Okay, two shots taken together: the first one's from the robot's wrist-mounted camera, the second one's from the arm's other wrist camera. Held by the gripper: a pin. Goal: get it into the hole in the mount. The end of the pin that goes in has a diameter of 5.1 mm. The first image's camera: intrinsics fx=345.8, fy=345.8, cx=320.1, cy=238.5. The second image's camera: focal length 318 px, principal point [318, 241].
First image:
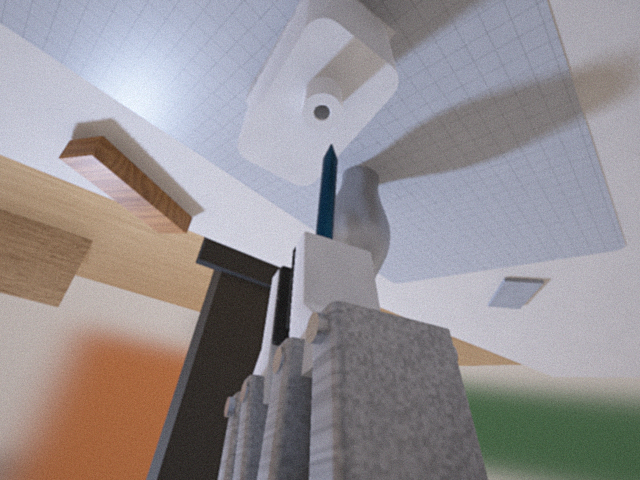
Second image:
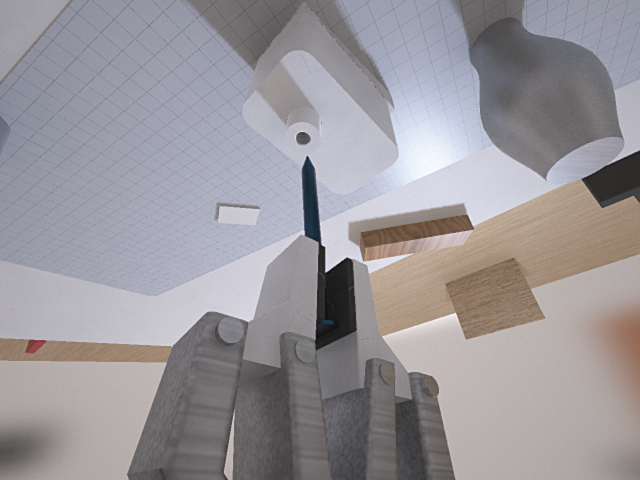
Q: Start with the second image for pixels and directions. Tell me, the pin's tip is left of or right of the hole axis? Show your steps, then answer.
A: Tip at [307, 156], hole at [302, 138]
Gap along the axis ≈ 16.2 mm
Pushed straight in, it lands at [309, 132]
Its miss has a component of 5.8 px right
Scale that way ≈ 2.46 px/mm
Offset = 5.8 / 2.46 = 2.4 mm
Answer: right
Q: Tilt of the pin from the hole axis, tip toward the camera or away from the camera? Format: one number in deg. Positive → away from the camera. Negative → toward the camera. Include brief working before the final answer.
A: If it were straight, the pin would be seen about 36° from end-on
It's seen about 40° from end-on
Its back end leans 40 - 36 = 4° away from the camera, so its tip points toward the camera
Answer: -4
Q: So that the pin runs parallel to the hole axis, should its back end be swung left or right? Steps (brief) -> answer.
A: Tip at [307, 156]
50 mm back along its center line: [315, 274]
If it were straight, that would be at [299, 268]
The difference has a component of 16.2 px right
At about 3.62 px/mm, that's 16.2 / 3.62 = 4.5 mm
Its back end leans asin(4.5 / 50) = 5° that way, so its tip points left
Answer: left
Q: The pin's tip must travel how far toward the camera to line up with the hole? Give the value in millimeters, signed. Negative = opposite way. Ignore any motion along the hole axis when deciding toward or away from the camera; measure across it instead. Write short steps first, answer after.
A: The second image: tip at [307, 156], hole at [302, 138]
The first image: tip at [331, 144], hole at [322, 112]
Let g be the gap along the axis, d the offset away from the second image's camera, and s the offset to the right in the second image
s ≈ 2.4 mm
In the second image it looks 6.1 mm out along the axis: 0.55 g + 0.84 d - 0.01 s = 6.1
In the first image it looks 3.5 mm across the axis (right is positive): -0.99 d + 0.11 s = 3.5
Solving: g = 16.1 mm, d = -3.3 mm
Answer: -3.3
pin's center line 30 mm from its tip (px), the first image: [325, 214]
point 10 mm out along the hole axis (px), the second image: [301, 153]
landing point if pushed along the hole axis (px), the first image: [331, 118]
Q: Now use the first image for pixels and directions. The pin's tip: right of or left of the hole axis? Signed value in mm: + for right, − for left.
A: +3.4
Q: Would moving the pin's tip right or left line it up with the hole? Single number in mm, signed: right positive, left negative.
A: -3.4
